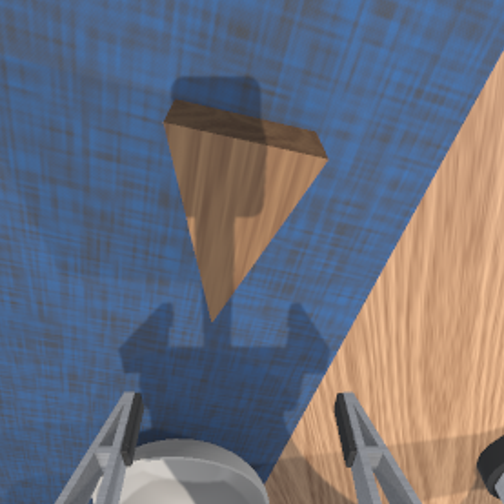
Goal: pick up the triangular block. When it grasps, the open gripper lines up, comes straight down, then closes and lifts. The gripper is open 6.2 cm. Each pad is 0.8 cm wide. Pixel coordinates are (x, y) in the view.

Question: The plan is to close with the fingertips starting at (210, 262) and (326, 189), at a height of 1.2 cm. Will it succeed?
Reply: No
